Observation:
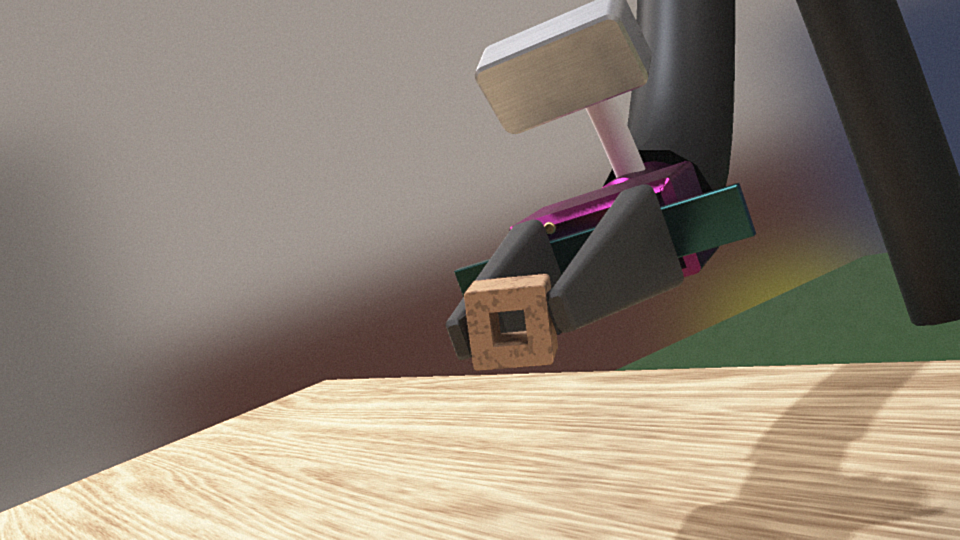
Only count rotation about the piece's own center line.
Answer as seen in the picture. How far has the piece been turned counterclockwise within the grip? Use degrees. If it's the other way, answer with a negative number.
-13
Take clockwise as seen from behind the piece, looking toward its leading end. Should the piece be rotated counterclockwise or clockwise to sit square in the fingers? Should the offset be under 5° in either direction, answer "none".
Clockwise
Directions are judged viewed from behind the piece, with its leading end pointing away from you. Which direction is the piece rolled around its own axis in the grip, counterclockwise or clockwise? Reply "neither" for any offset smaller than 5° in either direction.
Counterclockwise
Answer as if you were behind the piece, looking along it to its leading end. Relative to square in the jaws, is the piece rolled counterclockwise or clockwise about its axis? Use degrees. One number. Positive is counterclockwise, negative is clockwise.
13
